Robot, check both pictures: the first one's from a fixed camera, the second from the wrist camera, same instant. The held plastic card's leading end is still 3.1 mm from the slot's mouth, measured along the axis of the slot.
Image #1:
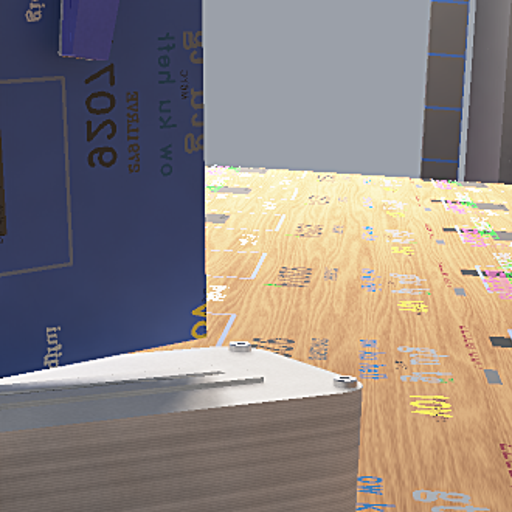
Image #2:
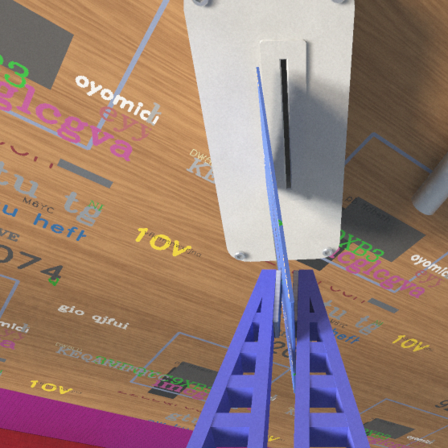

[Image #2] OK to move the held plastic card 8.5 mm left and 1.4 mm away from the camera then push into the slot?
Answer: No. That move goes the wrong way. Swing the held plastic card's rear end 6° left and 6° towards the camera, pivoting on its tip. Move the held plastic card 8.5 mm right and 1.4 mm away from the camera. Then push it straight in.
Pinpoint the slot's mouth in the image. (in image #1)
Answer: (102, 384)
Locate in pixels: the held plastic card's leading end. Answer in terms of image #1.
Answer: (90, 360)
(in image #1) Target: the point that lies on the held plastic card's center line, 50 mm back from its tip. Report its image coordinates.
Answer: (80, 115)
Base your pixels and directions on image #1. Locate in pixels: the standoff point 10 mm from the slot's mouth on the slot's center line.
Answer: (103, 334)
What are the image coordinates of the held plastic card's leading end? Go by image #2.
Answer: (263, 133)
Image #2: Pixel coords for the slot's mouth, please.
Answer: (286, 131)
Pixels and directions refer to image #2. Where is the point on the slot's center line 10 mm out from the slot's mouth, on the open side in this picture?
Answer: (287, 148)
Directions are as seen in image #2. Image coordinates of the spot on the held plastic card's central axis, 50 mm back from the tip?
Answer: (278, 243)
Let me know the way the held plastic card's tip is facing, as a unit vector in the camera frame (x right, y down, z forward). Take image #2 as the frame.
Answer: [-0.15, -0.79, 0.59]
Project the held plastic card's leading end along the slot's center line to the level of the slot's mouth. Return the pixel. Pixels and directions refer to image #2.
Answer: (263, 128)
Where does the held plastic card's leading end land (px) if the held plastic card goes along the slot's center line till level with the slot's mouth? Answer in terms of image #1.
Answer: (90, 375)
